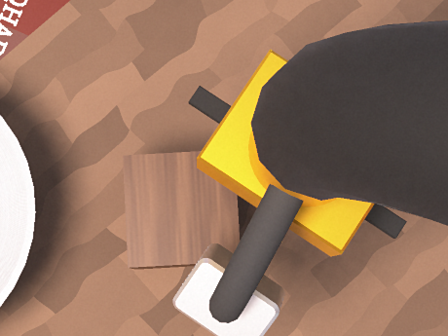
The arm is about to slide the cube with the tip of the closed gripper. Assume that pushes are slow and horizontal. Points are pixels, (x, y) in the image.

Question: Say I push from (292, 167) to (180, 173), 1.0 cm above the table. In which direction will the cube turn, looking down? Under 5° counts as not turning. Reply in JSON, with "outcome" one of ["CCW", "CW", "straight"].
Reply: {"outcome": "CCW"}
